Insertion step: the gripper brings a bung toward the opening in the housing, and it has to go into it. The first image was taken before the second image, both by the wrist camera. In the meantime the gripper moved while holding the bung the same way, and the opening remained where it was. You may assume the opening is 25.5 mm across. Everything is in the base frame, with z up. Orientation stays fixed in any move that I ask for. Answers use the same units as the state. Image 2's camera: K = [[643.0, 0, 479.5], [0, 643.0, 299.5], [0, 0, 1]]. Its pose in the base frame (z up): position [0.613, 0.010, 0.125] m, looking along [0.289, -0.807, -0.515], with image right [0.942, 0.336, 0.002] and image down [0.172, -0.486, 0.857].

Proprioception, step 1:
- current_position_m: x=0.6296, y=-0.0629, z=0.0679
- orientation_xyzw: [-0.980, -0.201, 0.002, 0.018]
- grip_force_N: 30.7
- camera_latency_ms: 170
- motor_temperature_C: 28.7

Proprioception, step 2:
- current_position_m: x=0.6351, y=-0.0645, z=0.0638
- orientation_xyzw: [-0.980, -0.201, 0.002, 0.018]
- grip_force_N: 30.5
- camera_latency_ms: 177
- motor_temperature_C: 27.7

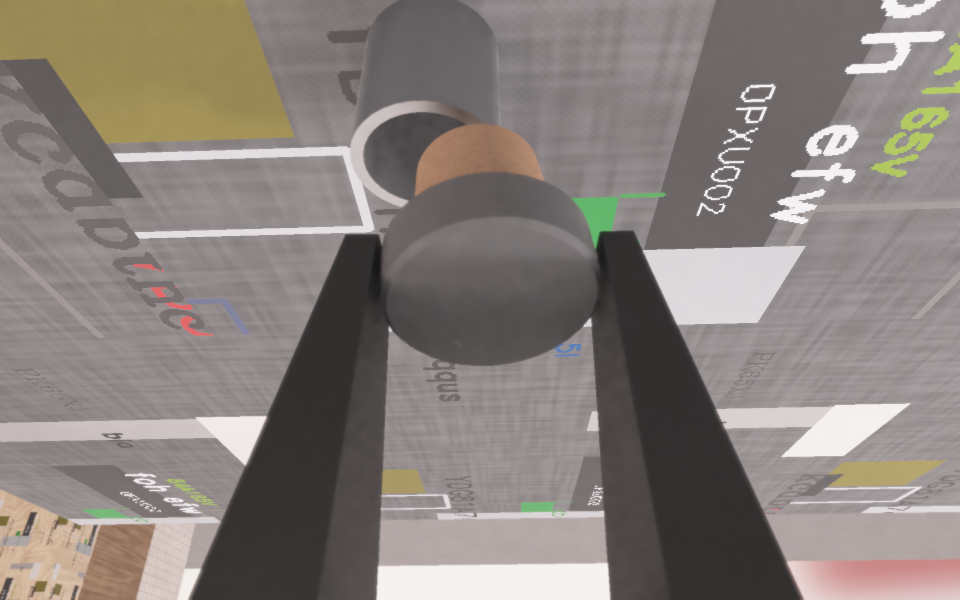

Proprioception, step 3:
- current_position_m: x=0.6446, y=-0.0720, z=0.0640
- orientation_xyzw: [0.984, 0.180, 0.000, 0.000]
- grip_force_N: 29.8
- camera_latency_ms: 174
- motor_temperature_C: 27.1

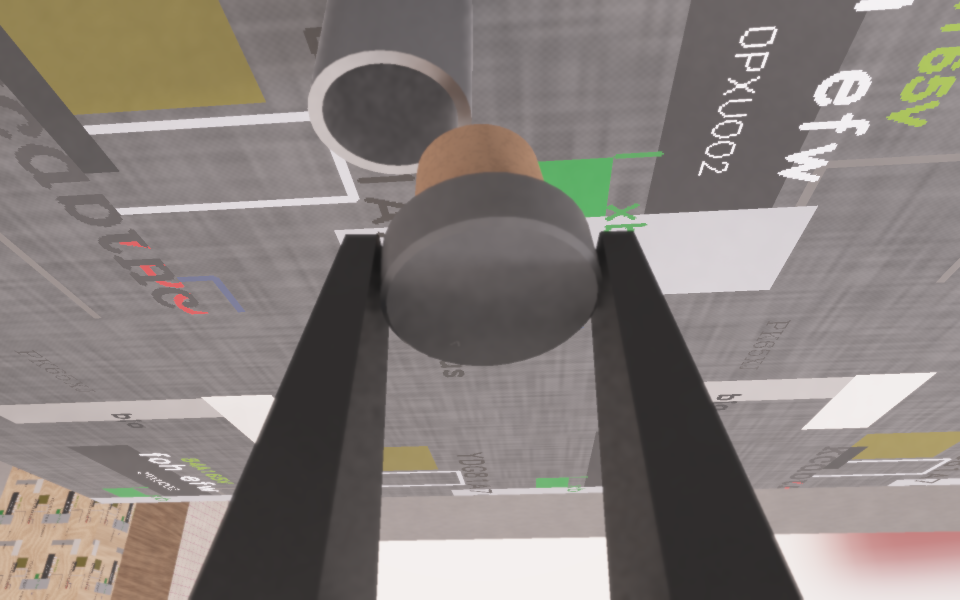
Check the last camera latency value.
174 ms
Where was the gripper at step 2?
x=0.6351, y=-0.0645, z=0.0638
